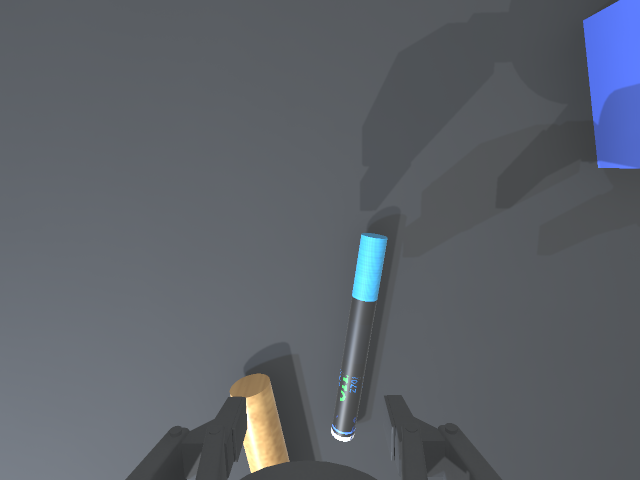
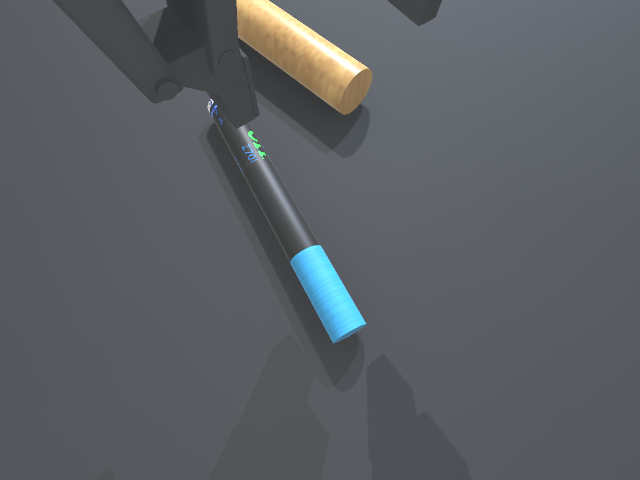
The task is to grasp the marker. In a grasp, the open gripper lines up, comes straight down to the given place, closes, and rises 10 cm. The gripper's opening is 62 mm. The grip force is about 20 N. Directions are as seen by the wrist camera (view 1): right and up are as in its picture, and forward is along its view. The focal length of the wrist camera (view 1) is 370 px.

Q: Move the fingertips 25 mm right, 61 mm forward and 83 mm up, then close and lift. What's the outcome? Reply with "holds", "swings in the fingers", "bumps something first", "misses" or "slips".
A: holds
